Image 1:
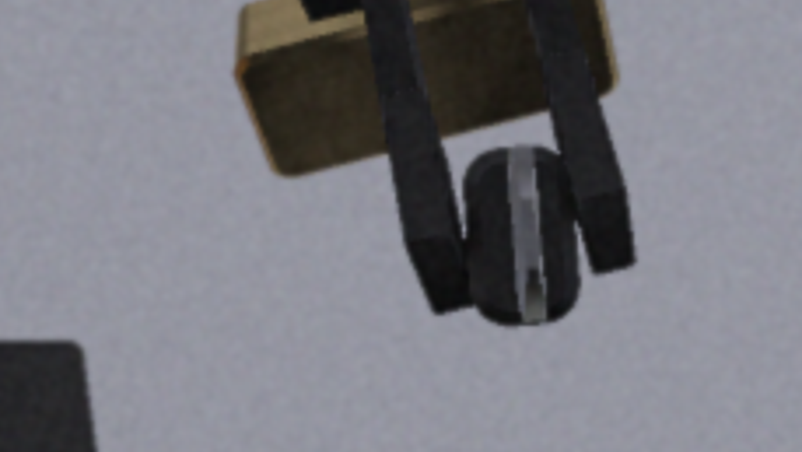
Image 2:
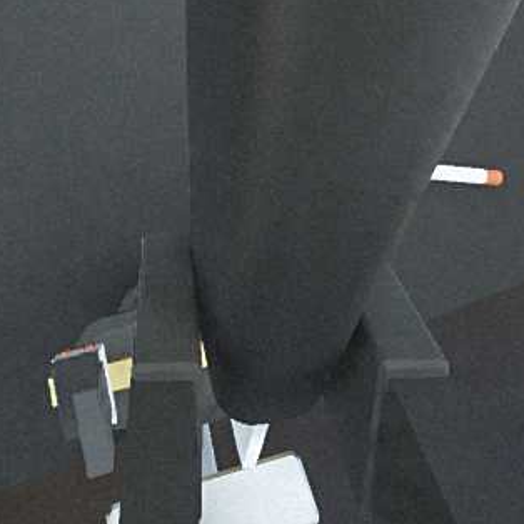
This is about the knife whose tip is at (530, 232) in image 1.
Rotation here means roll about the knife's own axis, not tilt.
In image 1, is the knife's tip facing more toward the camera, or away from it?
toward
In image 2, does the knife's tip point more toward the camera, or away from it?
away
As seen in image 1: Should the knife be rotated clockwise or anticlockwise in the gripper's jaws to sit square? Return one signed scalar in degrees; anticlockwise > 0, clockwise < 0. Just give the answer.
9
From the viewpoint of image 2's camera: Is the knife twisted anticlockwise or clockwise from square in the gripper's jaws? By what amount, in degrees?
9° anticlockwise
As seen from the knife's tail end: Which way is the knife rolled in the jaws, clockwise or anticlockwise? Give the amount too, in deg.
9° anticlockwise
